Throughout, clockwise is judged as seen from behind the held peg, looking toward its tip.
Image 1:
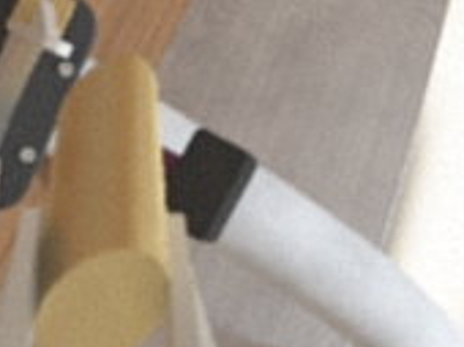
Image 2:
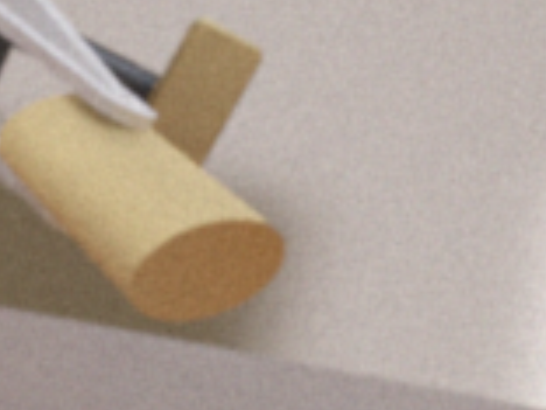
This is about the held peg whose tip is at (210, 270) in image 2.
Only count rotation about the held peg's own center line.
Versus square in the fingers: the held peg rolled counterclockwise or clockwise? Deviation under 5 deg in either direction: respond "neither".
clockwise
